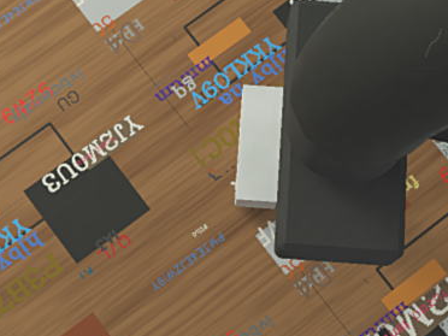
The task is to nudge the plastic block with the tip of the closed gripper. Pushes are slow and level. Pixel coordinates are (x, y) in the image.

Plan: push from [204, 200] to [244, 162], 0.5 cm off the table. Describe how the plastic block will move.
It slides, and turns counterclockwise by about 10° (seen from above).
